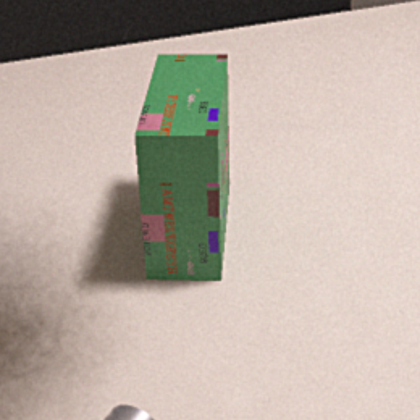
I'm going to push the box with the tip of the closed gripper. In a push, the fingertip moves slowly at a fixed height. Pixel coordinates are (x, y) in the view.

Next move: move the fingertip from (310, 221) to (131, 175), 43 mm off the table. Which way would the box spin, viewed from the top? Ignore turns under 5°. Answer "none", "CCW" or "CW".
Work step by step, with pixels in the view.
In the view, it goes mostly left.
The center of mass is at (188, 163). Projected to the push's height, it's at (187, 146).
The push's line passes below the center of mass.
Pushing left, below the center of mass, turns it clockwise.
Answer: CW
